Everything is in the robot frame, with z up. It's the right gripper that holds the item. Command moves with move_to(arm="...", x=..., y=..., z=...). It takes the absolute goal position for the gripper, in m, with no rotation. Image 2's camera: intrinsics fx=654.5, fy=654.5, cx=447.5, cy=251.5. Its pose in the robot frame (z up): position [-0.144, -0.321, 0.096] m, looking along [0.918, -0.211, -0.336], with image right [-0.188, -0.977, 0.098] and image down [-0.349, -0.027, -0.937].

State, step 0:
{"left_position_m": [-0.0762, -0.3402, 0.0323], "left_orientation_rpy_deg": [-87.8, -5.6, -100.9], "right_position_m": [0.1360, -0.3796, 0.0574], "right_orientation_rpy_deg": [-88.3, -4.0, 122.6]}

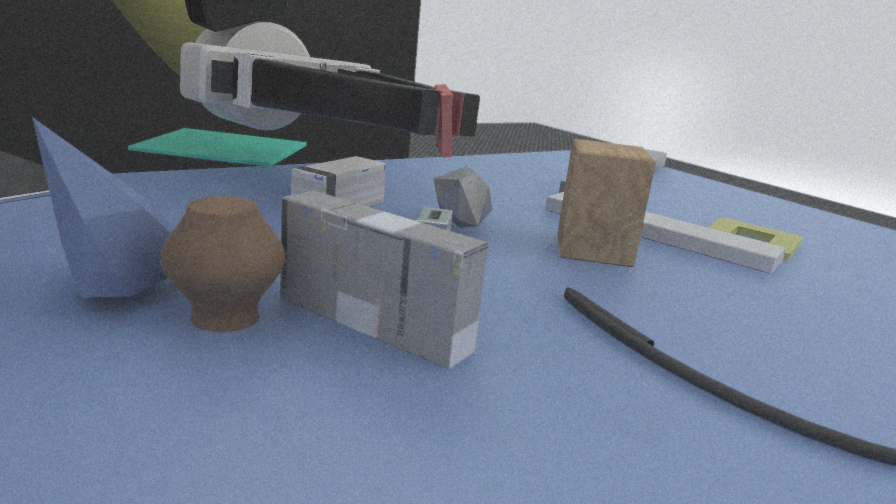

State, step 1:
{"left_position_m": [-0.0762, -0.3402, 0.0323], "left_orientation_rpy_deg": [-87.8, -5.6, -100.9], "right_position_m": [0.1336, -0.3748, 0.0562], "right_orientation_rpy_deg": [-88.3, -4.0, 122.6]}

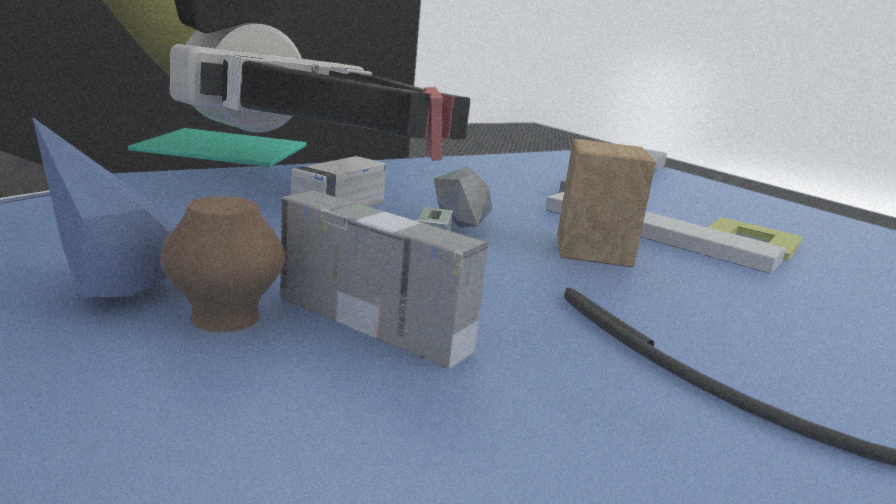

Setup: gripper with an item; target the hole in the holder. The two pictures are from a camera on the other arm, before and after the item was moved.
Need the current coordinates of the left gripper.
[-0.0762, -0.3402, 0.0323]

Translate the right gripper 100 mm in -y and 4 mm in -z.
move_to(arm="right", x=0.1336, y=-0.4748, z=0.0522)

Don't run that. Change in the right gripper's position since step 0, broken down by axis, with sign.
[-0.0024, 0.0048, -0.0012]
